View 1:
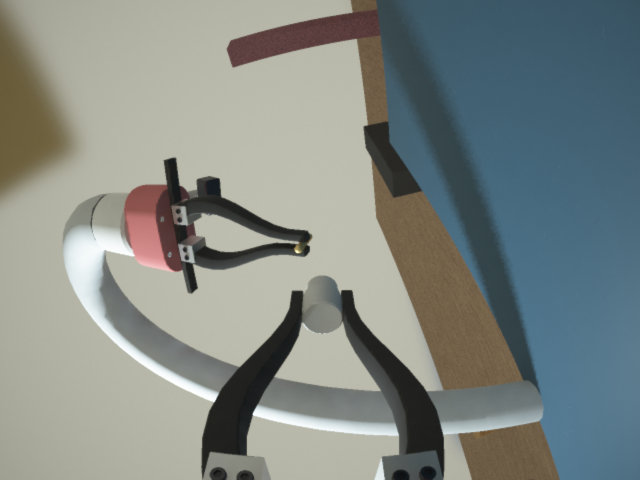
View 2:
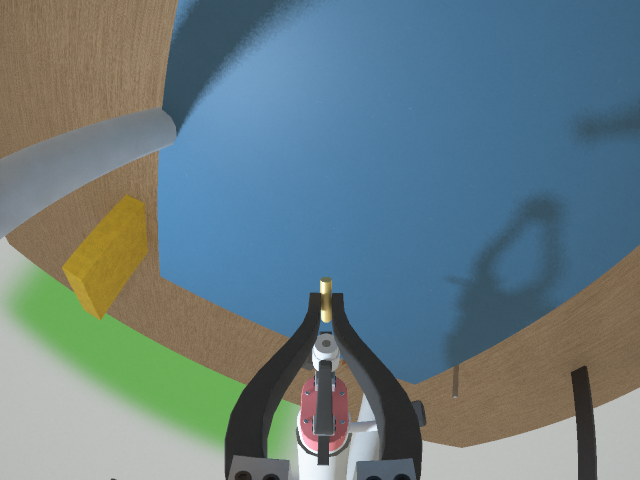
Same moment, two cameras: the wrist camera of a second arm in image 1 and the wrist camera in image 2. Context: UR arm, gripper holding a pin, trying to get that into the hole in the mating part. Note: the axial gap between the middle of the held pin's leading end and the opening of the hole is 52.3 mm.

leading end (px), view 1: (297, 250)
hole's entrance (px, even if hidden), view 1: (322, 288)
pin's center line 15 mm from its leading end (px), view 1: (303, 242)
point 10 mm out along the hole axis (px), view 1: (322, 279)
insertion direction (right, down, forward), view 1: [-0.01, 0.40, -0.91]
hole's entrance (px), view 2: (326, 343)
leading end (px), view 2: (326, 321)
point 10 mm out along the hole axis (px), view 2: (326, 336)
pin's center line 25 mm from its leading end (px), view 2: (326, 284)
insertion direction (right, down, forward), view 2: [0.01, 0.77, 0.64]
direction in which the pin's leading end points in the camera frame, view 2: [0.02, 0.91, 0.41]
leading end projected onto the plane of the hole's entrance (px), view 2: (325, 364)
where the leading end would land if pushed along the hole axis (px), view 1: (291, 289)
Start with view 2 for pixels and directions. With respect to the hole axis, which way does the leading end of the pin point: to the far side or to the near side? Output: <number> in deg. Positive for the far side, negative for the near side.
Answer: -15
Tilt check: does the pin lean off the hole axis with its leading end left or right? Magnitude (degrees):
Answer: right, 1°
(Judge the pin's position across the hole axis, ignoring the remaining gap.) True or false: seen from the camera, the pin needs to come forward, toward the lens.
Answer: False
